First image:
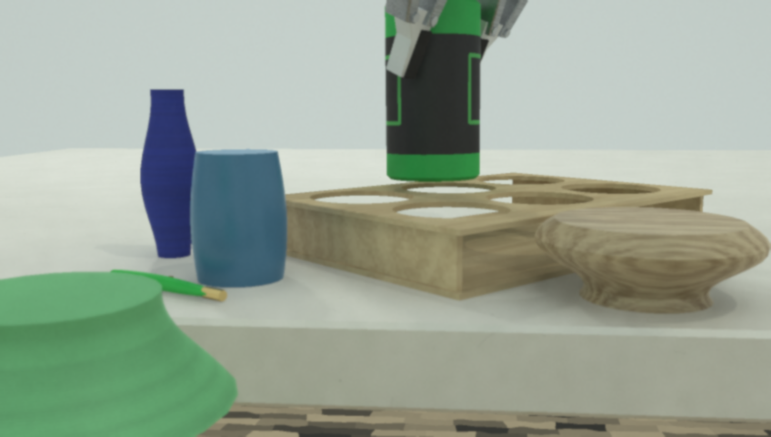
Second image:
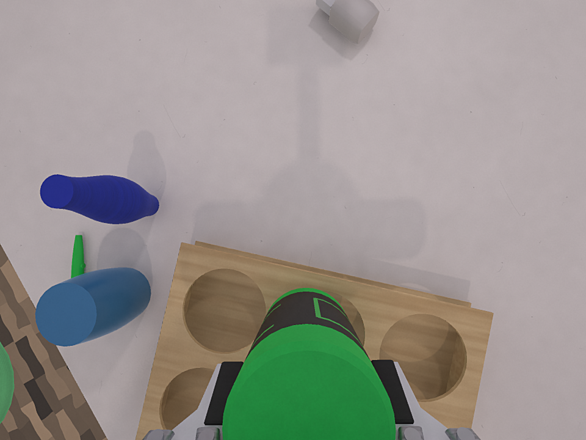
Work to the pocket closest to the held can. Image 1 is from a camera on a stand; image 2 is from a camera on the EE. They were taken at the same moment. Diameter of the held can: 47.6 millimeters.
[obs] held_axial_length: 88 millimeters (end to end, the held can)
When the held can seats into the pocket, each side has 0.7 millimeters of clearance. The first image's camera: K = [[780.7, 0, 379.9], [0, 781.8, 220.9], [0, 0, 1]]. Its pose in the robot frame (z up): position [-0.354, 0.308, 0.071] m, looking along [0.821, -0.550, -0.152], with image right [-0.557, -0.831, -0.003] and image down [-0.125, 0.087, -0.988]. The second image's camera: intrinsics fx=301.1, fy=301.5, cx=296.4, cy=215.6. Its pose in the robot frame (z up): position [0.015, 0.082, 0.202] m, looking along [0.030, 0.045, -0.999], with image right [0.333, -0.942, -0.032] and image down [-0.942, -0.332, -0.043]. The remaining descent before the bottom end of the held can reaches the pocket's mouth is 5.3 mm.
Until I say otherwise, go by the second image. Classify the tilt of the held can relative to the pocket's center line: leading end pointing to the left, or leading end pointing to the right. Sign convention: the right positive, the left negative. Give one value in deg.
-0.5
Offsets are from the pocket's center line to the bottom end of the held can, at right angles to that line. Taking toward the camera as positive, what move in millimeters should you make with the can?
-4.4 mm
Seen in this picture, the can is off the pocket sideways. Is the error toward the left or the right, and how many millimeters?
Toward the left, 8.8 mm
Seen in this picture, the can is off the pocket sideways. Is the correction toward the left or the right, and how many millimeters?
Toward the right, 8.8 mm
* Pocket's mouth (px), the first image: (448, 187)
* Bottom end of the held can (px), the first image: (432, 178)
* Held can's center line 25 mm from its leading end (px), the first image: (432, 129)
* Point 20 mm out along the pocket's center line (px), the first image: (448, 148)
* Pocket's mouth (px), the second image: (322, 333)
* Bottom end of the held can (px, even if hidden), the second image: (306, 330)
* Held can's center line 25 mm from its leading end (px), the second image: (306, 346)
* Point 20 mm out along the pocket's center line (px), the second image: (324, 347)
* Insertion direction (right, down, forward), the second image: [0.03, 0.04, 1.00]
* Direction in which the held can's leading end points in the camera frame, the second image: [0.02, 0.06, 1.00]
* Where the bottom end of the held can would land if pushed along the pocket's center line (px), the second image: (306, 327)
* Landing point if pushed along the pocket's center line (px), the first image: (432, 188)
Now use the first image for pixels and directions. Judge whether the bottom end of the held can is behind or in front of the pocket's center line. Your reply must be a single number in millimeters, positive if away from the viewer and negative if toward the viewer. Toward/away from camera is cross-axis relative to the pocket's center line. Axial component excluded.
-5.7
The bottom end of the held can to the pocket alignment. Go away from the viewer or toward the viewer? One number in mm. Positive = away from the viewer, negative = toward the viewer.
5.7
